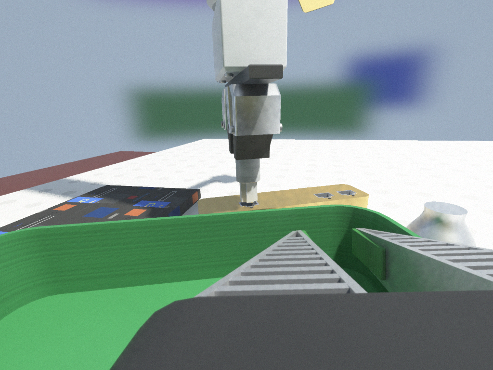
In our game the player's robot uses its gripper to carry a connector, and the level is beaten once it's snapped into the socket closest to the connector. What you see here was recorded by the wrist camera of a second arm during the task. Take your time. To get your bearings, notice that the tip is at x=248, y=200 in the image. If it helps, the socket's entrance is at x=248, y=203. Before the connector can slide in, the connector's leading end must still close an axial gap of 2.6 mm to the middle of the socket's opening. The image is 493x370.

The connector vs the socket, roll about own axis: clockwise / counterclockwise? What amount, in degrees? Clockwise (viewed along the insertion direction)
Can't tell exactly from this view: probably between 24.0 deg clockwise and 5.0 deg counterclockwise. I'd look again from closer, or from another side.

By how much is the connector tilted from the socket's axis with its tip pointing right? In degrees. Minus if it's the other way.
-0.3
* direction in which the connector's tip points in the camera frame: [0.02, 0.95, 0.30]
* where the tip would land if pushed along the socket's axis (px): x=248, y=203
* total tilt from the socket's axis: 0.3 deg
